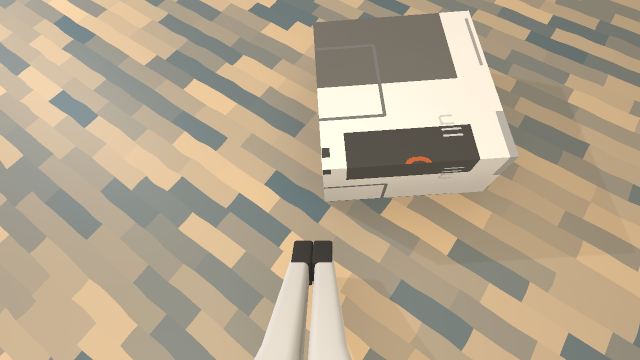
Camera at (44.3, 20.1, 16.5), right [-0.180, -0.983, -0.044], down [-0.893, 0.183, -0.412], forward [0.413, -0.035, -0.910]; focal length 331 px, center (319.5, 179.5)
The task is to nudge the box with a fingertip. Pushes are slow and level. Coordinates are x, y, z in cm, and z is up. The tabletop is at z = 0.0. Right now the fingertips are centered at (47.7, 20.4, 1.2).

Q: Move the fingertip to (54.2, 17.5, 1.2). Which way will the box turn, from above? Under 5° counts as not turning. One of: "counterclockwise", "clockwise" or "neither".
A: clockwise
